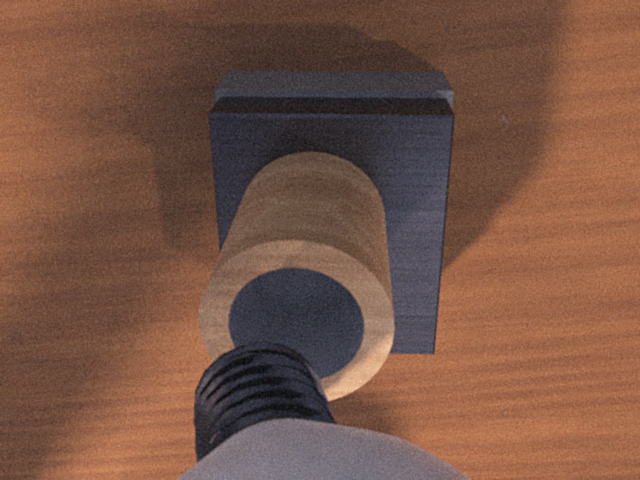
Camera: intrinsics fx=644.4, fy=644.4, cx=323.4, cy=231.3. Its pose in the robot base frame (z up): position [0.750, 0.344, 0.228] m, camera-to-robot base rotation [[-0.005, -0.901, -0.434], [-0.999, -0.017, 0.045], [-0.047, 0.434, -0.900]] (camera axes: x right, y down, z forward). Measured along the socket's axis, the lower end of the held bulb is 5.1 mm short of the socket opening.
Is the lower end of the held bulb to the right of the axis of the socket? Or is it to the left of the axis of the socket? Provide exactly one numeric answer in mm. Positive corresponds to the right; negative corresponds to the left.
-5.2

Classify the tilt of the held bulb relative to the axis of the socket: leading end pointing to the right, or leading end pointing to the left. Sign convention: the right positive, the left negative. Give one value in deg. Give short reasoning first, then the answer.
Leading end at (257, 395)
20 mm back along its center line: (272, 461)
If it were straight, that would be at (241, 471)
The difference has a component of 28.5 px to the right
At about 5.77 px/mm, that's 28.5 / 5.77 = 4.9 mm
Its rear end leans asin(4.9 / 20) = 14° that way, so its leading end points to the left
=> -14

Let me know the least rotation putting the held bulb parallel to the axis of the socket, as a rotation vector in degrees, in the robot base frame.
[-16, -5, 0]

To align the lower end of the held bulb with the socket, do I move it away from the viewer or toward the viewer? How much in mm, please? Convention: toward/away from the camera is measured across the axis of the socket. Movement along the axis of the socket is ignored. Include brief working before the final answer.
Leading end at (257, 395), socket at (296, 327)
Gap along the axis ≈ 5.1 mm
Pushed straight in, it lands at (260, 379)
Its miss has a component of 57.0 px away from the viewer
Scale that way ≈ 3.99 px/mm
Offset = 57.0 / 3.99 = 14.3 mm
=> 14.3 mm toward

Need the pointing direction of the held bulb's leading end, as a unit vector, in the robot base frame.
[-0.09, 0.27, -0.96]

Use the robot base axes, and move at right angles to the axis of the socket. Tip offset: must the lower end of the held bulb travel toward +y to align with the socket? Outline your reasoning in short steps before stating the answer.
Move to the right ≈ 5.2 mm, along [-0.18, -0.98, 0.00]
Move away from the viewer ≈ -14.3 mm, along [-0.98, 0.18, 0.00]
y: 5.2 × -0.98 + -14.3 × 0.18 = -7.7 mm
=> no

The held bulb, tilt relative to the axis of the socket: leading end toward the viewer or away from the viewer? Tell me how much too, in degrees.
8° away

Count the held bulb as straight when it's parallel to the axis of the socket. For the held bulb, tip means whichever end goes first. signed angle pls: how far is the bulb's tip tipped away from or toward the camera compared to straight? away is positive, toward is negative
+8°

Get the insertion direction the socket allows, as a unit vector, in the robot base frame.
[0.00, 0.00, -1.00]
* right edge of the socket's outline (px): (362, 339)
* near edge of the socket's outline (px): (307, 268)
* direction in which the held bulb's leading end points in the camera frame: [-0.22, -0.34, 0.91]
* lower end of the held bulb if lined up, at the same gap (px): (293, 342)
